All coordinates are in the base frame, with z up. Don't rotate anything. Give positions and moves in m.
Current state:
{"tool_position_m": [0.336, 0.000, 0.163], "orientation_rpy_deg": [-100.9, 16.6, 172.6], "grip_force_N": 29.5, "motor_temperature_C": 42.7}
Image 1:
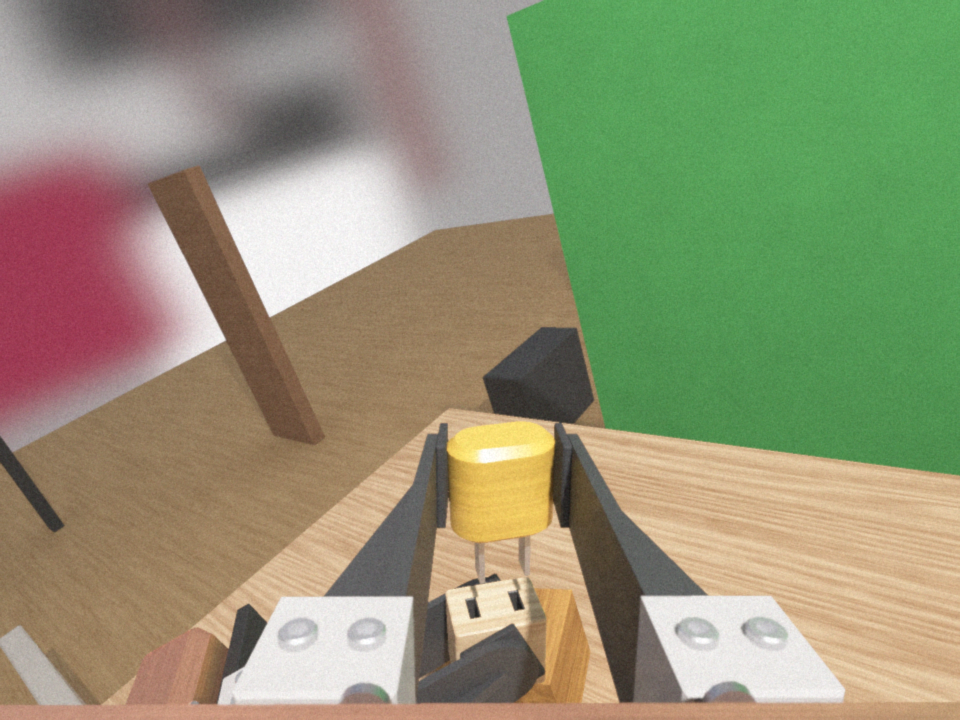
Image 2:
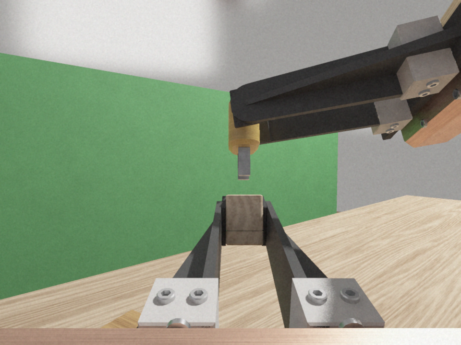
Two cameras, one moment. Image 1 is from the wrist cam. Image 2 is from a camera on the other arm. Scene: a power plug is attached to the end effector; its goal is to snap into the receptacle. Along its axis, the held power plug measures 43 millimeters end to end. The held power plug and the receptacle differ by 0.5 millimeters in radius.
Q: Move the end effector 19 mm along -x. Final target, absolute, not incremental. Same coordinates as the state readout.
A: [0.317, 0.000, 0.163]
